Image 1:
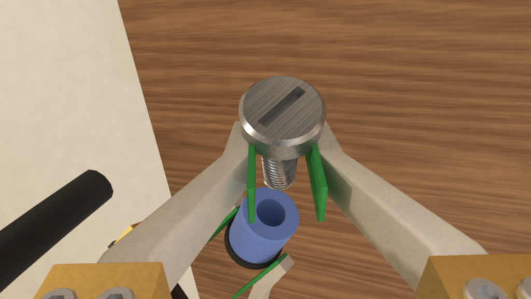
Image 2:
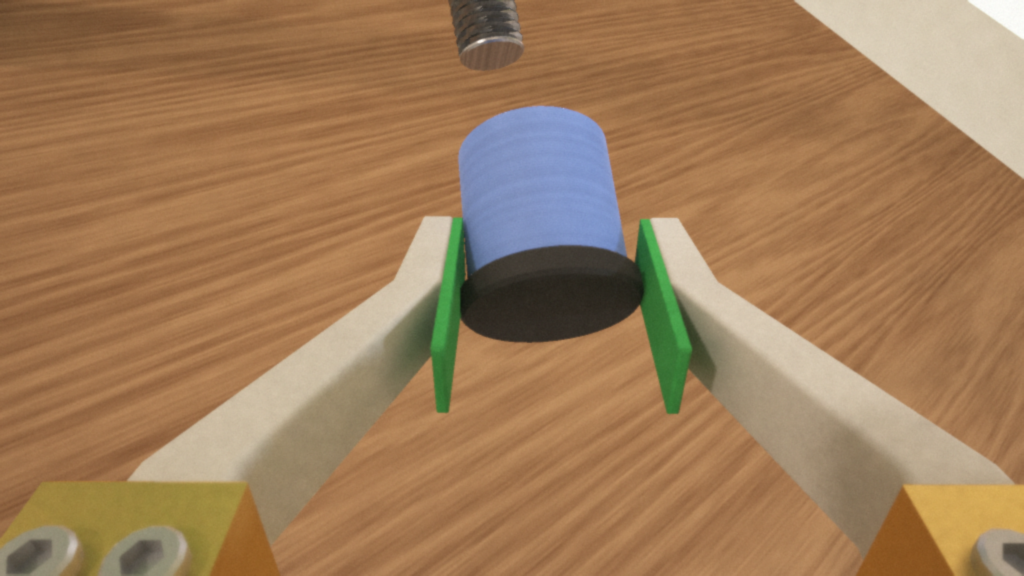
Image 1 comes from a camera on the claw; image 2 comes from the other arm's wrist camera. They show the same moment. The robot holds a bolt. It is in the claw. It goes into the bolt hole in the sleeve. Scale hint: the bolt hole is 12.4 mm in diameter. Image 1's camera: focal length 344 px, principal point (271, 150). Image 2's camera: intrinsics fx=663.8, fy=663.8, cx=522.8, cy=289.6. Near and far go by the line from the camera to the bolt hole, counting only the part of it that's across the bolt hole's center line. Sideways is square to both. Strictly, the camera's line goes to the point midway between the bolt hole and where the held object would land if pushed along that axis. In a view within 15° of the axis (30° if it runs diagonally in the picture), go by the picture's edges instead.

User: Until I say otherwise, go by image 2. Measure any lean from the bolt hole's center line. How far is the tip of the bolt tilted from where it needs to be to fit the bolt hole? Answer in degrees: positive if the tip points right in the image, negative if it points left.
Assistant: +4°
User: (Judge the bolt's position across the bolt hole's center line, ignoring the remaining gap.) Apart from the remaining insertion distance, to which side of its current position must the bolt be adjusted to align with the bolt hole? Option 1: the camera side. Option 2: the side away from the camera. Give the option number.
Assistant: 2
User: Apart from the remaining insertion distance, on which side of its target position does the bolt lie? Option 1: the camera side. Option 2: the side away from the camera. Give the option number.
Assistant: 1
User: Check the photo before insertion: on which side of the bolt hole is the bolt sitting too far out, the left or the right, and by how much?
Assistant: The left, 4.8 mm
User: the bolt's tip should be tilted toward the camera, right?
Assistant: yes
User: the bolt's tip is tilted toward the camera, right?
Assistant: no
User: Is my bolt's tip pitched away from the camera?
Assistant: Yes.
